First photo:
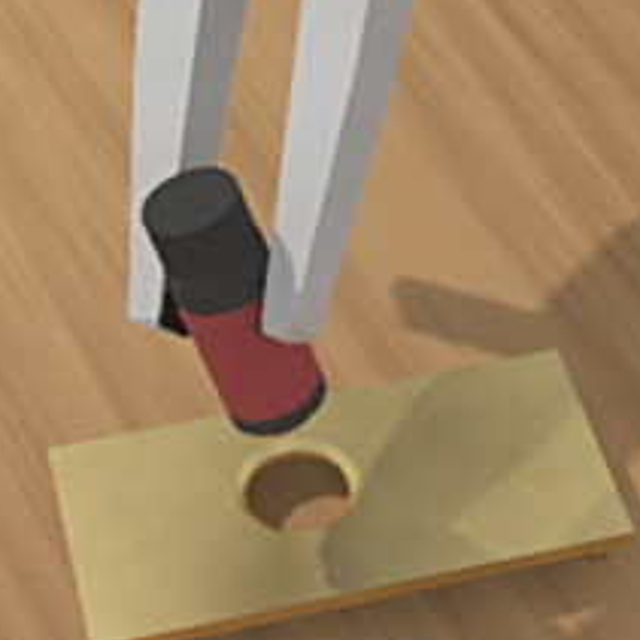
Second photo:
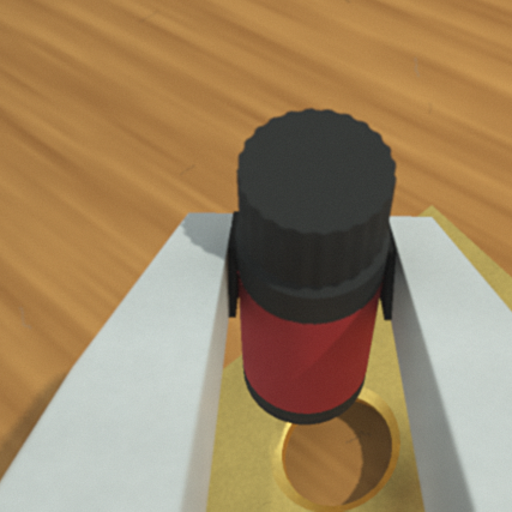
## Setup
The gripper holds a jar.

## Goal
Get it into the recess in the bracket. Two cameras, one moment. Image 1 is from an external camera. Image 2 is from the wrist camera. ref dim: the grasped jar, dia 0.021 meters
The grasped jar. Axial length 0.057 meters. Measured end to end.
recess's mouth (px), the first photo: (297, 485)
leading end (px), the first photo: (280, 406)
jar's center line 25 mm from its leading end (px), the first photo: (242, 318)
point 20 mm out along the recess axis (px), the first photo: (296, 424)
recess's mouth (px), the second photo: (333, 445)
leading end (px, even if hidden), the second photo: (304, 372)
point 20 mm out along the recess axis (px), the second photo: (304, 405)
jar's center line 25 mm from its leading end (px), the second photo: (308, 299)
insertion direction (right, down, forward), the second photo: [0.29, 0.54, 0.79]
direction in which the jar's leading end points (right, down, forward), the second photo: [-0.03, 0.57, 0.82]
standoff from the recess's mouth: 27.6 mm
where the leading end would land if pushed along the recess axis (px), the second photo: (344, 431)
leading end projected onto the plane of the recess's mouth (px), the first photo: (282, 491)

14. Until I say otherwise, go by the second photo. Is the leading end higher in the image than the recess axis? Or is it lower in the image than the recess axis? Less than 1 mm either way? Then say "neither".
higher

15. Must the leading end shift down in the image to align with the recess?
yes

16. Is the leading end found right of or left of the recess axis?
right

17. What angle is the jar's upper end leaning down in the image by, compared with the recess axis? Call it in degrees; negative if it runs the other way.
-1
